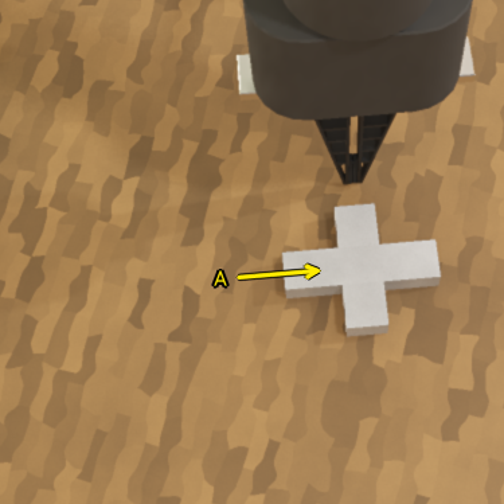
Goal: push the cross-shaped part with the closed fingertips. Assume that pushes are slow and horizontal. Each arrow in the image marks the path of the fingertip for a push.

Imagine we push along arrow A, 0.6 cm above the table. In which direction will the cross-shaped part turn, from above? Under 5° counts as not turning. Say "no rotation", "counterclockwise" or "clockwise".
no rotation
